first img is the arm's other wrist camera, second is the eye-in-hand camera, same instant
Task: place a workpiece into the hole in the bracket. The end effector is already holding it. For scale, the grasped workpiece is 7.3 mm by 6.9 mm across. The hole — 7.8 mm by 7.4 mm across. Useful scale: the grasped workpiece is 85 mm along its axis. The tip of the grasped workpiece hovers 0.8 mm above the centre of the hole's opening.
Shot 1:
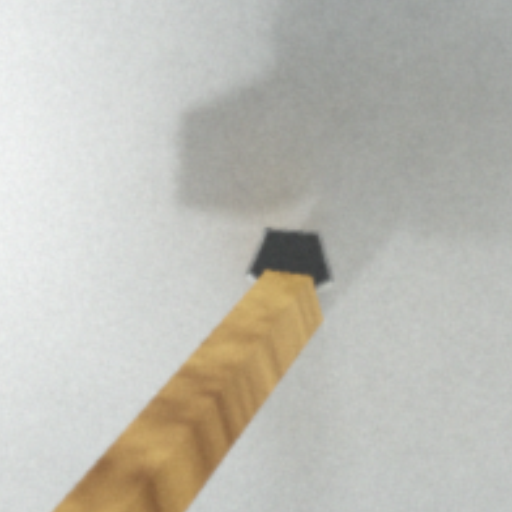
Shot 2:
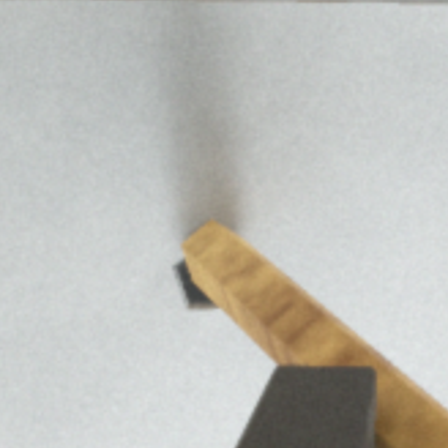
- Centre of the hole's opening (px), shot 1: (290, 266)
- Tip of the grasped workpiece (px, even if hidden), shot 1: (288, 301)
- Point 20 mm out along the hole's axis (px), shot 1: (282, 336)
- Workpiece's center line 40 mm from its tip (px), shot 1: (157, 465)
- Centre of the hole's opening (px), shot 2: (211, 277)
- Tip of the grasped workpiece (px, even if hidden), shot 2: (211, 250)
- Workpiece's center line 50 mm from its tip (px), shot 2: (368, 393)
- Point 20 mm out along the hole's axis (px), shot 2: (222, 334)
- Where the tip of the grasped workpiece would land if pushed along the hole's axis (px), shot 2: (210, 248)
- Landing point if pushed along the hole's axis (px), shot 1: (289, 299)
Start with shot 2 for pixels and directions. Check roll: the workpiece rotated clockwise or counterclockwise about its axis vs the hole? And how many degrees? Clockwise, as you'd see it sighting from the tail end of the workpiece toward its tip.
Counterclockwise, 1°
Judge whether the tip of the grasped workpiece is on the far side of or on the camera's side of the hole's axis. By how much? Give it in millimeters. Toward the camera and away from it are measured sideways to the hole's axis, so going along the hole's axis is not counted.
Camera's side, 3 mm
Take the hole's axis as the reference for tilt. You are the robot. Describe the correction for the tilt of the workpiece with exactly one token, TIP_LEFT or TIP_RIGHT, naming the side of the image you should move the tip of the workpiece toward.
TIP_RIGHT
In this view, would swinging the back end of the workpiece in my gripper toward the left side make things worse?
No
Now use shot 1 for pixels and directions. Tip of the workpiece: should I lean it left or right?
Left.
